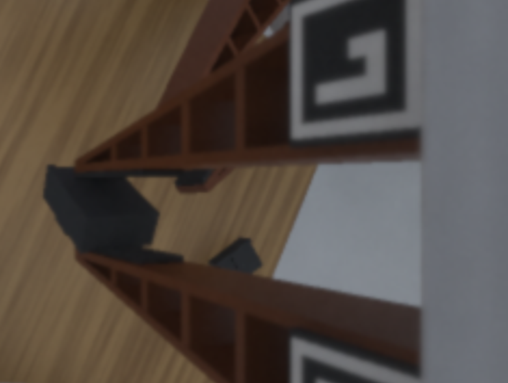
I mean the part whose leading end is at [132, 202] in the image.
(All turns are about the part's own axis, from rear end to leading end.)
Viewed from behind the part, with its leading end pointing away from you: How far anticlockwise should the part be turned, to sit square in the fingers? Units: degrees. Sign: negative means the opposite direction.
28
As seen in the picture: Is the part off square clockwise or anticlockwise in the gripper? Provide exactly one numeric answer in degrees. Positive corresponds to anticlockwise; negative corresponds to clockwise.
-28
